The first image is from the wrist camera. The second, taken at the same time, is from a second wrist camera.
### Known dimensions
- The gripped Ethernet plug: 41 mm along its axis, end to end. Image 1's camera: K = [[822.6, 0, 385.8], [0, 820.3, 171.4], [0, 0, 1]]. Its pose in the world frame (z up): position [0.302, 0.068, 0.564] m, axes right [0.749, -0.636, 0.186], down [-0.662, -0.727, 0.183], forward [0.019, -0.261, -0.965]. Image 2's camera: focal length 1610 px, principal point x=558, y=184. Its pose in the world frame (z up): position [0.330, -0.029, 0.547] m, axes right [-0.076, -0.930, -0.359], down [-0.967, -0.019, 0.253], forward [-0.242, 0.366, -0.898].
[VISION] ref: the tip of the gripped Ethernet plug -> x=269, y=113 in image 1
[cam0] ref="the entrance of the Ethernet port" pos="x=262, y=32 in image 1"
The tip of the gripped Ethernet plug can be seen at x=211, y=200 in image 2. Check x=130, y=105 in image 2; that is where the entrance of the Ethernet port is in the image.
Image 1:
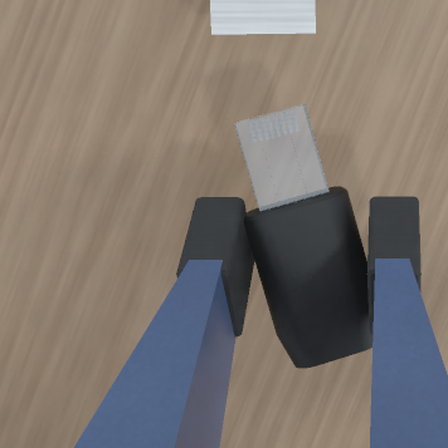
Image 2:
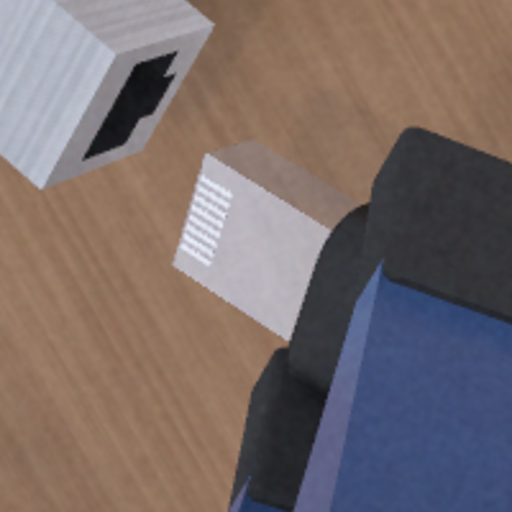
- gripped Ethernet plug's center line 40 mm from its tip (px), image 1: x=334, y=342
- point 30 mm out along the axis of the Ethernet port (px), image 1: x=268, y=209
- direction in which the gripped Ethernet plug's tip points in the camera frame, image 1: [-0.26, -0.96, -0.11]
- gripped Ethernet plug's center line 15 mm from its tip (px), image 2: x=341, y=283
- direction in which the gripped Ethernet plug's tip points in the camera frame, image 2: [-0.82, -0.47, 0.33]
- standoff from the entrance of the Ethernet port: 13 mm
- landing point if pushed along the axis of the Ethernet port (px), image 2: x=106, y=110
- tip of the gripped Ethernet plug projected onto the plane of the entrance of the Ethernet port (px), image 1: x=266, y=33
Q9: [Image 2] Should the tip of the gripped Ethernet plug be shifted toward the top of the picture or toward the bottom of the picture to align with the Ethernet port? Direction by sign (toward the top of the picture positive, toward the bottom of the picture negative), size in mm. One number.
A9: 2
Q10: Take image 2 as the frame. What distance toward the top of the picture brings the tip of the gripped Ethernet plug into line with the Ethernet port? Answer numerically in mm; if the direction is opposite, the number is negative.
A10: 2
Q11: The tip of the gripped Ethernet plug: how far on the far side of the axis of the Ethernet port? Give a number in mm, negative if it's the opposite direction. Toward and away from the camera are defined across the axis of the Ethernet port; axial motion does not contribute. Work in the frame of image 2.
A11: -4
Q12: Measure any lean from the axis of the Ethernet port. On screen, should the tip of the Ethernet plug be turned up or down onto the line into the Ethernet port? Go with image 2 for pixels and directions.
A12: up
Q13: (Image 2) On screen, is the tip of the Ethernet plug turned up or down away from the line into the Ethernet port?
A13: down
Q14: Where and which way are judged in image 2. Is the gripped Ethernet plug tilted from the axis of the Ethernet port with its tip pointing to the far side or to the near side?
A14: far side
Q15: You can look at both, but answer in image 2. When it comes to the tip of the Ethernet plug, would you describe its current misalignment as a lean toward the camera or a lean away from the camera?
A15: Away
